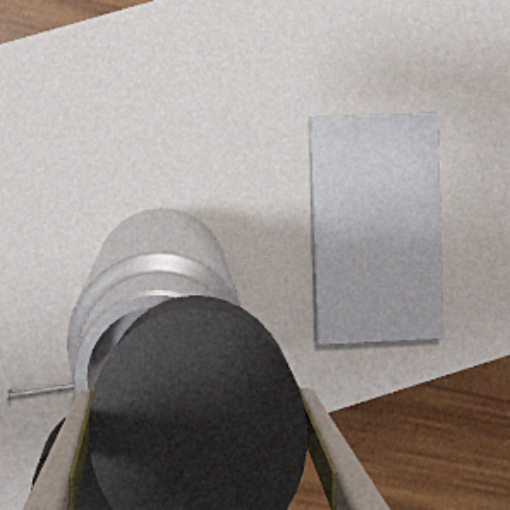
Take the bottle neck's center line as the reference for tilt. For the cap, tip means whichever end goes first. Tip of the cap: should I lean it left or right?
Left.
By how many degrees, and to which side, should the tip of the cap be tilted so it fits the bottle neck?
4.8° to the left
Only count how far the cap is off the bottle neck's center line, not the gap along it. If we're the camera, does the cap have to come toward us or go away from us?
toward us
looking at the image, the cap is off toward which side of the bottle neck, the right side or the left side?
the right side
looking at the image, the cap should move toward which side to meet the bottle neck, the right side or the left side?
the left side
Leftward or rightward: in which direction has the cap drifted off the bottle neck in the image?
Rightward
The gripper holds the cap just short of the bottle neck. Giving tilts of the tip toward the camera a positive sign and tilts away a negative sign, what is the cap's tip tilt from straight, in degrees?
-13.0°
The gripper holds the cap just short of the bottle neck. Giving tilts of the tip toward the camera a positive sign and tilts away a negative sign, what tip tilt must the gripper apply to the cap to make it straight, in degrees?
+13.0°
